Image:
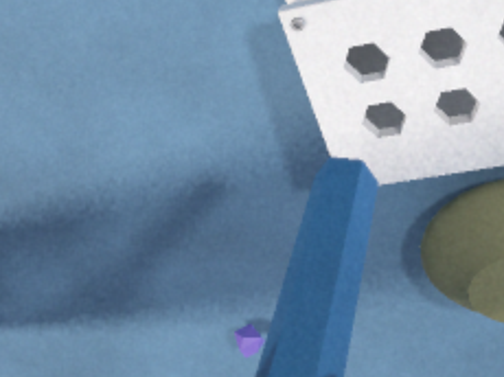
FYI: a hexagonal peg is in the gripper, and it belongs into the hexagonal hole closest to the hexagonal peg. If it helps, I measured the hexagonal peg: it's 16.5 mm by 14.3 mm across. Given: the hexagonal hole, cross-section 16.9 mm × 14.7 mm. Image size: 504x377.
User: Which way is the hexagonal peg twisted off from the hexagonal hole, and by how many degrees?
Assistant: Clockwise, 15.8°
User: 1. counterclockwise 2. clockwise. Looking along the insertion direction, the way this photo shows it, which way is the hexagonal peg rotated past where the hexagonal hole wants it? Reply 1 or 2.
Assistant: 2
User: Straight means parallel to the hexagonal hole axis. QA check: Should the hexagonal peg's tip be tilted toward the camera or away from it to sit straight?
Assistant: The tip should be tilted 4.2° away from the camera.
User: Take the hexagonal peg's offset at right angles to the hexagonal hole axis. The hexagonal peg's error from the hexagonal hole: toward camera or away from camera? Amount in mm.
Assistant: Toward camera, 2 mm.
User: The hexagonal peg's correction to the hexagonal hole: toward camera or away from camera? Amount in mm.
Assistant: Away from camera, 2 mm.
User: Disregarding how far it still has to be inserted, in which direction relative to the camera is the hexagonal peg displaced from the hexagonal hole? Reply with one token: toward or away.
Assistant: toward
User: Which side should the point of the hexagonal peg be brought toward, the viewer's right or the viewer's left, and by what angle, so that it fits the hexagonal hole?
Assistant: The viewer's left, 3.2°
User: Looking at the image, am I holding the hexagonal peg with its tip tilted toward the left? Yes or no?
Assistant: No
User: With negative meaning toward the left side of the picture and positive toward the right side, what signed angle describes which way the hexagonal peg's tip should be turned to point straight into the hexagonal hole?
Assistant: -3.2°
